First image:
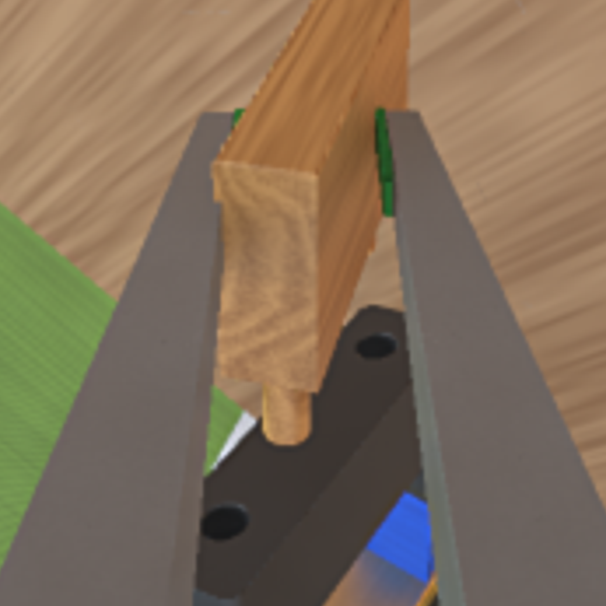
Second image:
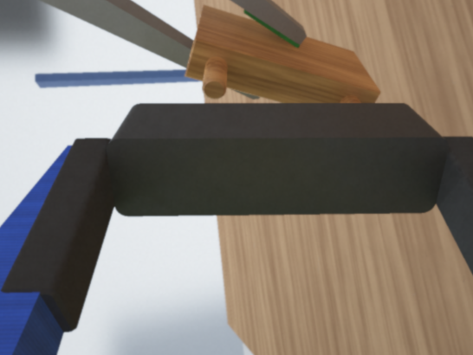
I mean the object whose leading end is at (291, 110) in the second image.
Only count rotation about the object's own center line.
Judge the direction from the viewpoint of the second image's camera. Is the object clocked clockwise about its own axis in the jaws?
No
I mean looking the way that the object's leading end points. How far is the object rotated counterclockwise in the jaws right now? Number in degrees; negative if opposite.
-15
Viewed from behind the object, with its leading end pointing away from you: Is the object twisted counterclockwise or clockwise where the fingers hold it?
Clockwise
